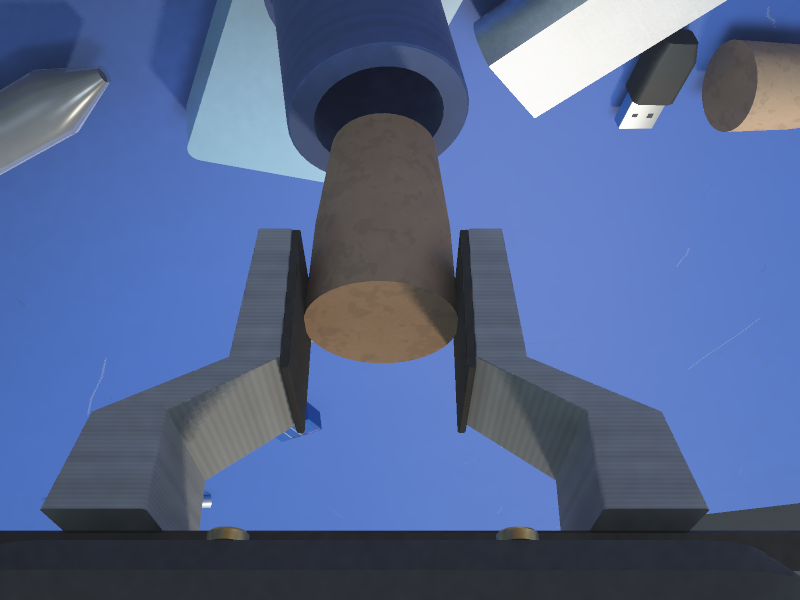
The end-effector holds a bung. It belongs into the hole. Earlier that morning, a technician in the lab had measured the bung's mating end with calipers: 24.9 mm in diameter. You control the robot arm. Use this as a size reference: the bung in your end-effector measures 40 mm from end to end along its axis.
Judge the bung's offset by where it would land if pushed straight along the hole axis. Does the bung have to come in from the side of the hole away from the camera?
Yes
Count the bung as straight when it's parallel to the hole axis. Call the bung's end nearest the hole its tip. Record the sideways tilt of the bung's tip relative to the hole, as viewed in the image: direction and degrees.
Right, 9°
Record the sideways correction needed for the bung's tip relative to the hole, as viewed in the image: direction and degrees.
Left, 9°
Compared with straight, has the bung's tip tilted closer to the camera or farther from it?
Farther from the camera.
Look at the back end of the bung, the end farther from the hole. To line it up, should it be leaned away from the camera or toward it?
Away
